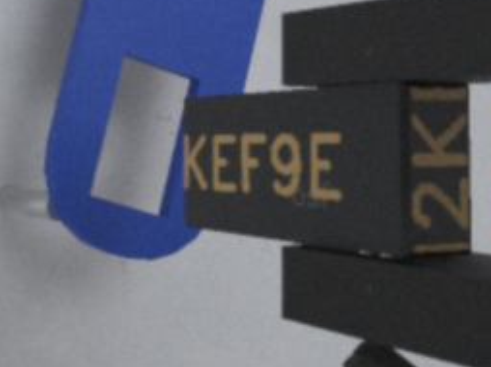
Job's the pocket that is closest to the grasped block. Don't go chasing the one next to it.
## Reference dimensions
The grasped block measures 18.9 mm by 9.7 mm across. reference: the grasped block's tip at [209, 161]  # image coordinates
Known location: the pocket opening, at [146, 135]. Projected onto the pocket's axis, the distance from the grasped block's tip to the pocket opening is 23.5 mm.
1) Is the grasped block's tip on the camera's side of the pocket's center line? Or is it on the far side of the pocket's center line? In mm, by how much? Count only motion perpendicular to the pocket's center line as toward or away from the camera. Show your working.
Tip at [209, 161], pocket at [146, 135]
Gap along the axis ≈ 23.5 mm
Pushed straight in, it lands at [119, 156]
Its miss has a component of 26.6 px towards the camera
Scale that way ≈ 4.92 px/mm
Offset = 26.6 / 4.92 = 5.4 mm
Final answer: Camera's side, 5.4 mm
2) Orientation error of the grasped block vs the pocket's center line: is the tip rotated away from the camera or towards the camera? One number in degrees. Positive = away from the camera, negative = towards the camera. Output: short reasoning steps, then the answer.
If it were straight, the grasped block would be seen about 39° from end-on
It's seen about 36° from end-on
Its rear end leans 39 - 36 = 3° towards the camera, so its tip points away from the camera
Final answer: 3
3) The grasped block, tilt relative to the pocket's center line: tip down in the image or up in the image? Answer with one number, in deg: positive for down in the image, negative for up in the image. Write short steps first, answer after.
Tip at [209, 161]
30 mm back along its center line: [368, 166]
If it were straight, that would be at [377, 171]
The difference has a component of 4.1 px up in the image
At about 8.5 px/mm, that's 4.1 / 8.5 = 0.5 mm
Its rear end leans asin(0.5 / 30) = 1° that way, so its tip points down in the image
Final answer: 1
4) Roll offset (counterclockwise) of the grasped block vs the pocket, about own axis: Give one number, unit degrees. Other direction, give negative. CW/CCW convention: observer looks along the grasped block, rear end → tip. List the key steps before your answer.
Across its tip, its midline runs from [209, 102] to [210, 220]
Matched to the pocket, that would run from [222, 105] to [196, 219]
So it's rolled about 16° counterclockwise
Final answer: 16
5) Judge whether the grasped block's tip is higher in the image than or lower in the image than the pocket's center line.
Lower
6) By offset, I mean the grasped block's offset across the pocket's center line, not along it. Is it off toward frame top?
No
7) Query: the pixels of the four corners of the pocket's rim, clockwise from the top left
[125, 52], [200, 79], [167, 218], [90, 195]
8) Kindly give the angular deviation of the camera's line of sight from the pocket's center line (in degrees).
35°
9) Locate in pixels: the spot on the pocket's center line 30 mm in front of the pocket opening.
[271, 138]
